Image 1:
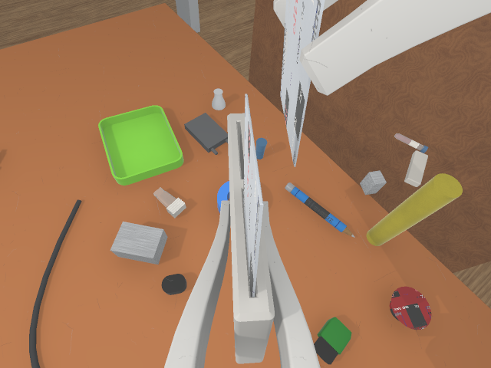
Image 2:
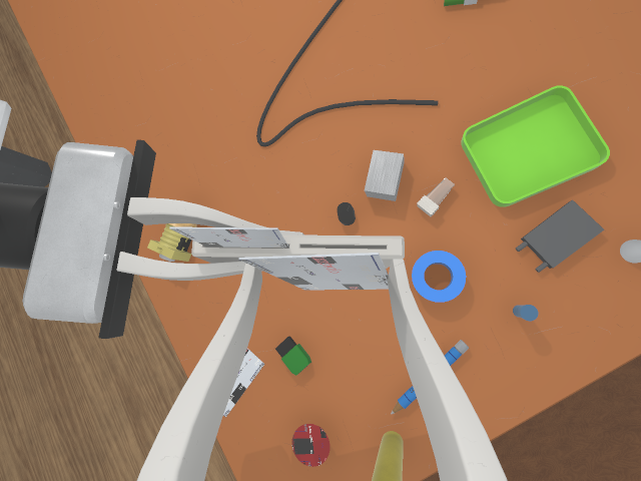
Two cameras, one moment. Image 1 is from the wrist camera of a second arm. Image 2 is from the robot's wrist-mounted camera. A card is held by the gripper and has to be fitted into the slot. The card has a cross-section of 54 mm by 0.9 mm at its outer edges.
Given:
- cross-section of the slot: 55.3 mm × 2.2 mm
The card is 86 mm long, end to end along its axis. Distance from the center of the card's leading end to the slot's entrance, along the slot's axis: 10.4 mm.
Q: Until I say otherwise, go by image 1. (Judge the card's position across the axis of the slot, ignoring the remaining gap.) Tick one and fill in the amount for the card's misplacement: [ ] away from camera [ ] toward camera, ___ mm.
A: Away from camera, 6 mm
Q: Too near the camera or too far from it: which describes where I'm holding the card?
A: Too far from it.
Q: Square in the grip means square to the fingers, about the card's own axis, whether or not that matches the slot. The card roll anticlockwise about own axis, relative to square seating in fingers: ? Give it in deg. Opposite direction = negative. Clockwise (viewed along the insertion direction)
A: -1
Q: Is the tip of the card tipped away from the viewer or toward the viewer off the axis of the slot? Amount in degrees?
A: away, 15°
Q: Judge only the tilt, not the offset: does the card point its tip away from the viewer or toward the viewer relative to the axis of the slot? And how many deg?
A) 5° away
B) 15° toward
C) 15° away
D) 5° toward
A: C
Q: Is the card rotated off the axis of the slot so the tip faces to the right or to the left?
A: right
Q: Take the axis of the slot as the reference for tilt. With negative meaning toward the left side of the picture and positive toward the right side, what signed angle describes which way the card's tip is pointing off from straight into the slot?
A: +3°
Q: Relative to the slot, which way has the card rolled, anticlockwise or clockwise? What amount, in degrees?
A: 0°
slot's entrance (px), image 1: (240, 146)
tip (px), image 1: (287, 128)
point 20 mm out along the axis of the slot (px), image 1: (241, 117)
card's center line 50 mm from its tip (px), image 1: (295, 49)
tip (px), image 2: (347, 288)
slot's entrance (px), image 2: (343, 246)
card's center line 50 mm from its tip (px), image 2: (328, 273)
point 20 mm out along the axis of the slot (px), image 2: (345, 241)
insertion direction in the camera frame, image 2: [0.01, 0.18, 0.98]
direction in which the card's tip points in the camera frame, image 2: [0.26, 0.27, 0.93]
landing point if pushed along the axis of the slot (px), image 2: (346, 289)
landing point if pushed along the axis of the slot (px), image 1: (285, 142)
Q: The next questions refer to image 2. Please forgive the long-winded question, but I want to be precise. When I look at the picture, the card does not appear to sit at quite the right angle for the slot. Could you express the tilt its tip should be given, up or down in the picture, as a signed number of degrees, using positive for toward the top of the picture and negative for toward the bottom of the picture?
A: +6°
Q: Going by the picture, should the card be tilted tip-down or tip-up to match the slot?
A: tip-up
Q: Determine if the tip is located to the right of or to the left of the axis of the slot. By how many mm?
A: right, 2 mm
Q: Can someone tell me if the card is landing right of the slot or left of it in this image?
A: It's landing right of it.
